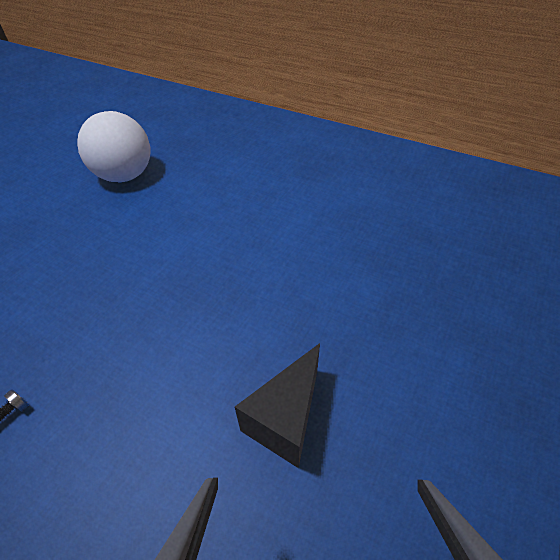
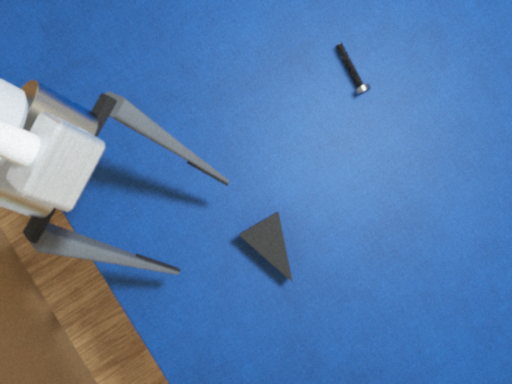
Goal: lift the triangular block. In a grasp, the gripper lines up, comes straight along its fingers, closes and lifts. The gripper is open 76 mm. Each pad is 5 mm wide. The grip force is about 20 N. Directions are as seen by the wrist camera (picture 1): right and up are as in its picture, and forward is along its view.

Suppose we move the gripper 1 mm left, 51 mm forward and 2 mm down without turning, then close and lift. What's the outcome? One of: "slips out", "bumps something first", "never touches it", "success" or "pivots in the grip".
never touches it
